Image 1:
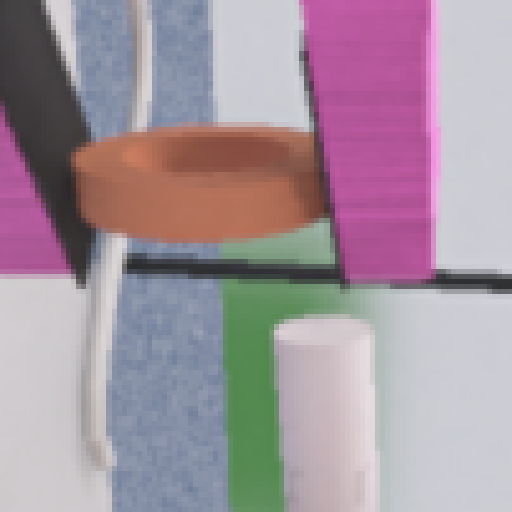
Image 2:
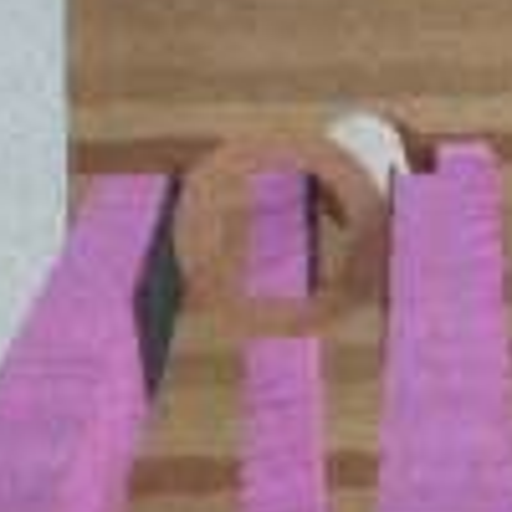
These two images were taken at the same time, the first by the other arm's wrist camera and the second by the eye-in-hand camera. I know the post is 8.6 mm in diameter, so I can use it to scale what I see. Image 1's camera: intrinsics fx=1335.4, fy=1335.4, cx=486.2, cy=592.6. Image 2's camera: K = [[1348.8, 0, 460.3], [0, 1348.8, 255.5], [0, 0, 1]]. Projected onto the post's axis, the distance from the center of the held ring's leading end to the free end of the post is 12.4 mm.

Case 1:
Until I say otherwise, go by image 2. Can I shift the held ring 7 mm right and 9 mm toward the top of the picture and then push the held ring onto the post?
Not yet. Tilt the held ring's rear end 4° toward the top of the picture, pivoting on its leading end. Then make that move, and slide it straight on.

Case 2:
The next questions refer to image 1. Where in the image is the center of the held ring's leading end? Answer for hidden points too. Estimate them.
[213, 205]

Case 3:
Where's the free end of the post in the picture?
[322, 330]

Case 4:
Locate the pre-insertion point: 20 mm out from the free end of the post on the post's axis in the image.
[309, 89]

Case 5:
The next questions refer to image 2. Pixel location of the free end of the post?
[362, 155]

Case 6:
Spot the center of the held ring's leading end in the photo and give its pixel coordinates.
[285, 231]

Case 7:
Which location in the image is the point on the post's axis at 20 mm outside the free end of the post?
[349, 133]

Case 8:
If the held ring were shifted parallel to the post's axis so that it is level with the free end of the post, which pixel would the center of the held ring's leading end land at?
[298, 236]

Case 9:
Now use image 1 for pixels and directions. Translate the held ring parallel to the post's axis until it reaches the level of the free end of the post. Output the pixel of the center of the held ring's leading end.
[227, 359]

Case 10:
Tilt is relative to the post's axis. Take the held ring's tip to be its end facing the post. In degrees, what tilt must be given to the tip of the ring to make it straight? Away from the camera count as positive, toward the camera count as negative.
-4°

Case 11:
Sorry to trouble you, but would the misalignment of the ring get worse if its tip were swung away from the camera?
Yes

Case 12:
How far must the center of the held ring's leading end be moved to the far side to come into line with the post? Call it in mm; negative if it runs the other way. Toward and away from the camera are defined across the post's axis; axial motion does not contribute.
+7

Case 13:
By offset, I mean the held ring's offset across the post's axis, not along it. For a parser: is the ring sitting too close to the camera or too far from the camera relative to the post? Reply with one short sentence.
It is too close to the camera.
